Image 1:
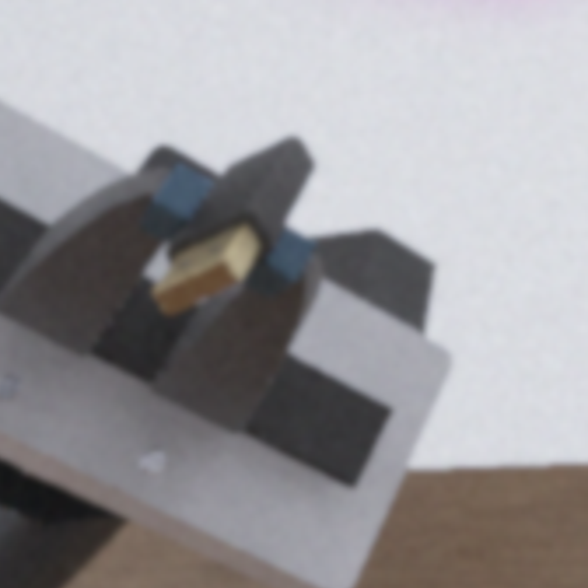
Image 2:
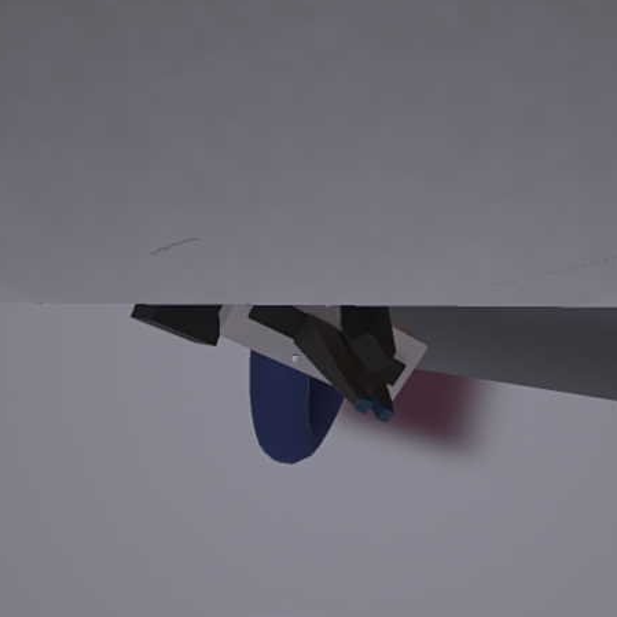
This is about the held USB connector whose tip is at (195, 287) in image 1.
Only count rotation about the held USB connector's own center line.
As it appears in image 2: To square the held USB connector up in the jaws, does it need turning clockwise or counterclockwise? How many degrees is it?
clockwise, 29.5 degrees
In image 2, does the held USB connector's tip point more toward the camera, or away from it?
away
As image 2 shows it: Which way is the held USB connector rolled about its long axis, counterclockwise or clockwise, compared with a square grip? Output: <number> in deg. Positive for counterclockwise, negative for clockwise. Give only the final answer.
29.5
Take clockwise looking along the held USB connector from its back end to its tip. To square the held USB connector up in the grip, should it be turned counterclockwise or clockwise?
clockwise
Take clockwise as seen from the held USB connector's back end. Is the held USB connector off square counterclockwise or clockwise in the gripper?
counterclockwise
